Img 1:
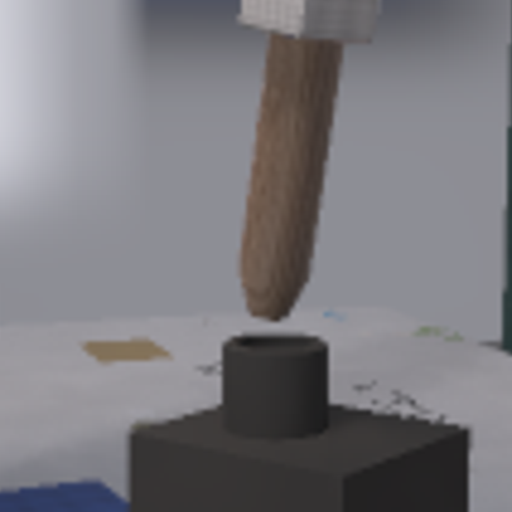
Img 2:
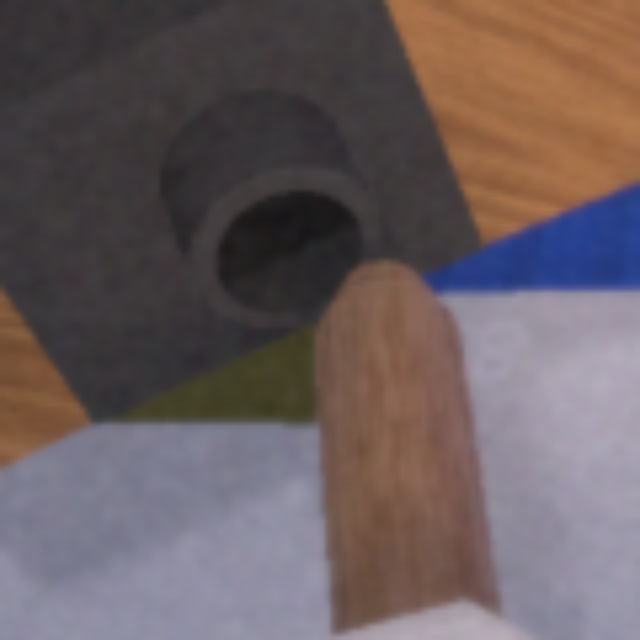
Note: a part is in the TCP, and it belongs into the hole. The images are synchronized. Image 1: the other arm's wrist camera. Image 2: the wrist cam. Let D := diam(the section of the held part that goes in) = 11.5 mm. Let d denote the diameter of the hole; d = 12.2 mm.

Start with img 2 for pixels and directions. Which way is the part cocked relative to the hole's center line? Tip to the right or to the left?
right
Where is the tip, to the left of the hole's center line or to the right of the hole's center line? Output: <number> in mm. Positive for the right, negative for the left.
5
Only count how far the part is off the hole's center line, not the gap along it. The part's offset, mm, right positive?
5 mm
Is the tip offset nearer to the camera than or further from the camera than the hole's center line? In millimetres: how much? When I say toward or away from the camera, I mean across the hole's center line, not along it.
5 mm further
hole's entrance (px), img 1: (275, 341)
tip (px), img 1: (268, 313)
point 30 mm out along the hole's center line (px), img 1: (277, 145)
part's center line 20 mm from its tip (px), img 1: (285, 192)
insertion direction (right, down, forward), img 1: [0.00, 0.99, 0.15]
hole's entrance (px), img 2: (289, 253)
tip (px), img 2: (381, 291)
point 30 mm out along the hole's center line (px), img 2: (391, 489)
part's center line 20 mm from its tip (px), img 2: (399, 452)
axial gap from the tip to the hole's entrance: 3 mm
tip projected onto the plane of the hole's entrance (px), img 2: (371, 270)
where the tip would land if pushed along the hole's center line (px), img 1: (267, 333)
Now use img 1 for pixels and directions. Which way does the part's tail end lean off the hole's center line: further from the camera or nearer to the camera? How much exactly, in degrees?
9.4 degrees nearer
